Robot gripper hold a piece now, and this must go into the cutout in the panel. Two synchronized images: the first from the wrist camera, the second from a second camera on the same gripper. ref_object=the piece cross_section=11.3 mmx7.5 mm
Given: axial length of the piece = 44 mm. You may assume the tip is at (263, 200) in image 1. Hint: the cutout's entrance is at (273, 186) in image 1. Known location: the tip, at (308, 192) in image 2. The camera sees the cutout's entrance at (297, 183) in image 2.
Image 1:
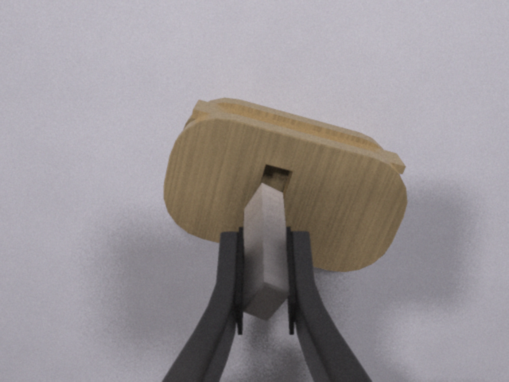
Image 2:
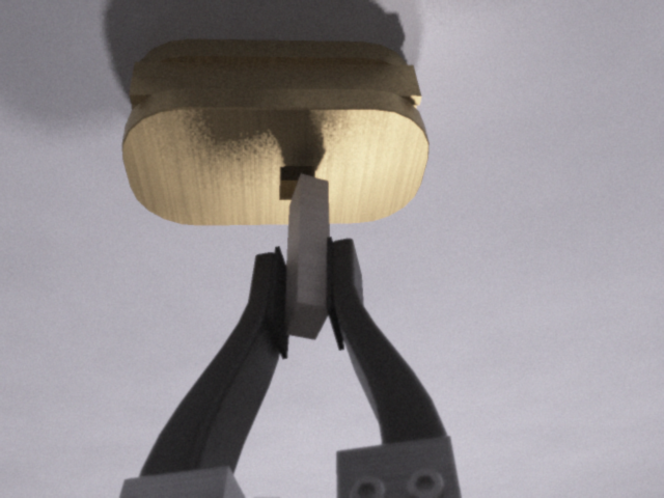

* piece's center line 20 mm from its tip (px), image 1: (264, 240)
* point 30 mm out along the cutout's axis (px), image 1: (274, 231)
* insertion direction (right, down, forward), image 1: [0.03, -0.41, 0.91]
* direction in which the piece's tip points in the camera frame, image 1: [0.00, -0.55, 0.84]
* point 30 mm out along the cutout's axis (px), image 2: (303, 273)
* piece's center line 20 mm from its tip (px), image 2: (307, 245)
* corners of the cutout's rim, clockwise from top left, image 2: (280, 167), (314, 166), (312, 199), (280, 199)
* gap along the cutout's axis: 6.0 mm
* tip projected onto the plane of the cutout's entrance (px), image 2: (307, 175)
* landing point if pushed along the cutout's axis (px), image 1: (263, 192)

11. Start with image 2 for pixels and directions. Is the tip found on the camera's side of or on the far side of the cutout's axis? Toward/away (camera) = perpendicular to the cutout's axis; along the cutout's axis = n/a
camera's side

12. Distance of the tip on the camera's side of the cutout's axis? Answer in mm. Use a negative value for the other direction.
2.8

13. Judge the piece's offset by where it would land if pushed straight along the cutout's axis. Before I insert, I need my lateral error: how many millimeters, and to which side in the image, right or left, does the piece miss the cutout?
2.9 mm, right

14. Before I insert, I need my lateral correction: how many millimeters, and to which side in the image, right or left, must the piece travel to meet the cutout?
2.9 mm, left

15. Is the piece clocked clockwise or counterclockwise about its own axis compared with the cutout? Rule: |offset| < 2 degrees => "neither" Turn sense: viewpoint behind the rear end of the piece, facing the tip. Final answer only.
clockwise

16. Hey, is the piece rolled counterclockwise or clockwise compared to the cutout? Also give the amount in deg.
14 degrees clockwise

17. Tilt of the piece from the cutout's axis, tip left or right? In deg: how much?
3 degrees right

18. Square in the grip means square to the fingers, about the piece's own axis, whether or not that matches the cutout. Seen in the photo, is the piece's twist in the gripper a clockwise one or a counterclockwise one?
It's a clockwise twist.

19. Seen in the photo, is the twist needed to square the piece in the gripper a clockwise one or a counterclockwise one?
It's a counterclockwise twist.

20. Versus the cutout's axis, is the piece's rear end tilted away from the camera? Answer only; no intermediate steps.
no

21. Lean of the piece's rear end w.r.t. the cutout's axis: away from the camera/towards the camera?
towards
